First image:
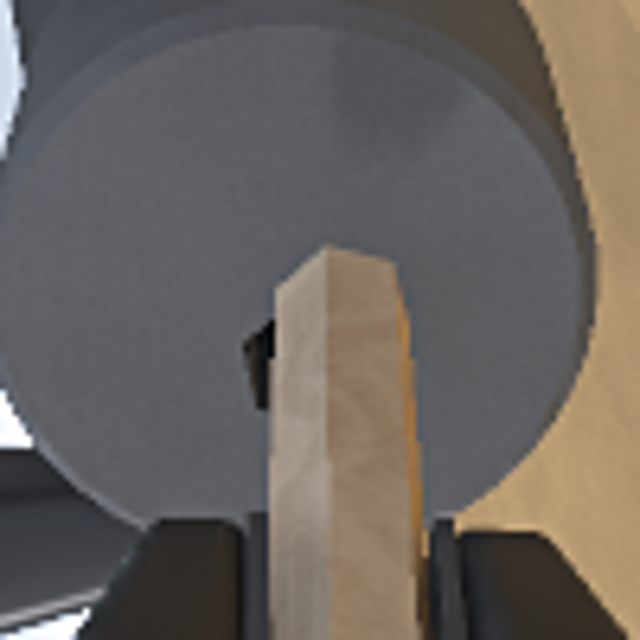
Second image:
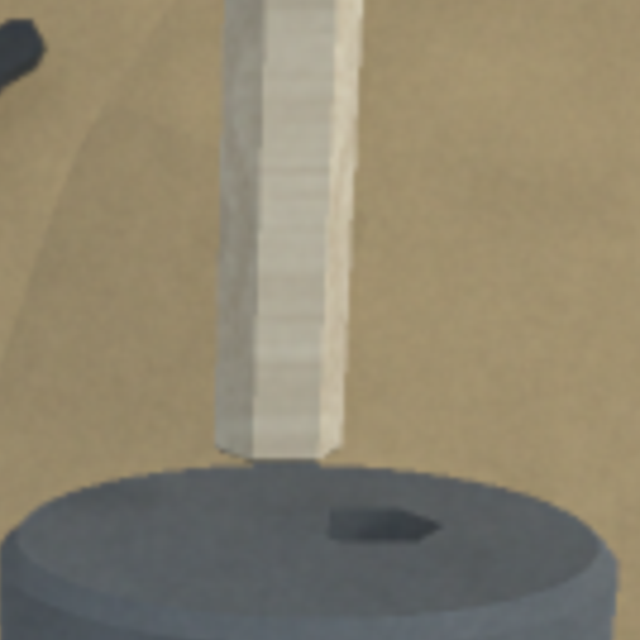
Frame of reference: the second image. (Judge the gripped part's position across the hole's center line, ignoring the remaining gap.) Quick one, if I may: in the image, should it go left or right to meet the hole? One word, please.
right
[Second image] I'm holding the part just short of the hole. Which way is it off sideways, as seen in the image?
Left.
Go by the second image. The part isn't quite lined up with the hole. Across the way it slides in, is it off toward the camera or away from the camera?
away
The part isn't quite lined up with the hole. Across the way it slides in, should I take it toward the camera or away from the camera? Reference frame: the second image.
toward
